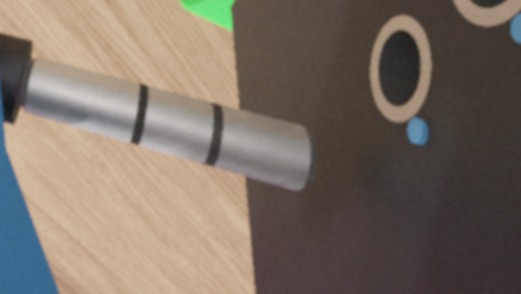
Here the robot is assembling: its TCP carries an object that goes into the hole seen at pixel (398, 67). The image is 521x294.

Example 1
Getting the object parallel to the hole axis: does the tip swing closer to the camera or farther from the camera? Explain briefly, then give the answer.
Tip at (308, 160)
30 mm back along its center line: (23, 82)
If it were straight, that would be at (21, 86)
The difference has a component of 1.2 px farther from the camera
At about 0.76 px/mm, that's 1.2 / 0.76 = 1.6 mm
Its back end leans asin(1.6 / 30) = 3° that way, so its tip points closer to the camera
Answer: farther
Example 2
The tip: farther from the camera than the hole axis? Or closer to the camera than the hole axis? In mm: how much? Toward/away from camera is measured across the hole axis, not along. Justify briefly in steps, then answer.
Tip at (308, 160), hole at (398, 67)
Gap along the axis ≈ 3.2 mm
Pushed straight in, it lands at (342, 169)
Its miss has a component of 49.5 px farther from the camera
Scale that way ≈ 5.58 px/mm
Offset = 49.5 / 5.58 = 8.9 mm
Answer: farther, 8.9 mm
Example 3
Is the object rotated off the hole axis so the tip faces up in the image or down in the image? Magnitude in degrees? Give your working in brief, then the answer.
Tip at (308, 160)
30 mm back along its center line: (23, 82)
If it were straight, that would be at (21, 86)
The difference has a component of 3.6 px up in the image
At about 9.12 px/mm, that's 3.6 / 9.12 = 0.4 mm
Its back end leans asin(0.4 / 30) = 1° that way, so its tip points down in the image
Answer: down, 1°
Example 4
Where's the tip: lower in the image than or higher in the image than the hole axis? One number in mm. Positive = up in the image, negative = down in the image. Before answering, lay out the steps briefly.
Tip at (308, 160), hole at (398, 67)
Gap along the axis ≈ 3.2 mm
Pushed straight in, it lands at (342, 169)
Its miss has a component of 113.1 px down in the image
Scale that way ≈ 10.84 px/mm
Offset = 113.1 / 10.84 = 10.4 mm
Answer: -10.4
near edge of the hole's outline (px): (421, 69)
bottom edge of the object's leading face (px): (306, 183)
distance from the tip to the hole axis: 13.7 mm
